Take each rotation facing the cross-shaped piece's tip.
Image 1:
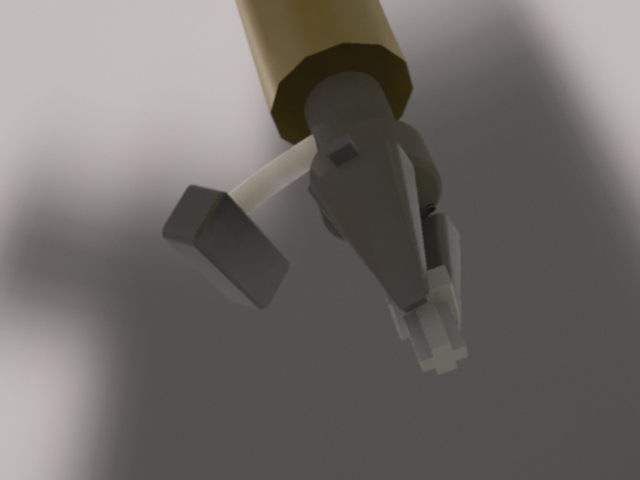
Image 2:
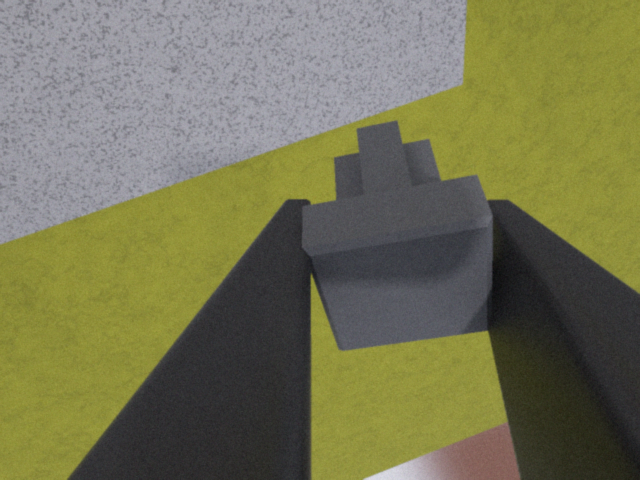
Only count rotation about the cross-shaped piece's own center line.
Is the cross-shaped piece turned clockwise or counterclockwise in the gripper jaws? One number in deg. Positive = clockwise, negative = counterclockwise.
14
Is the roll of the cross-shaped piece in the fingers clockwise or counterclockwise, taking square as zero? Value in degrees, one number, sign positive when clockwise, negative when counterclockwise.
14
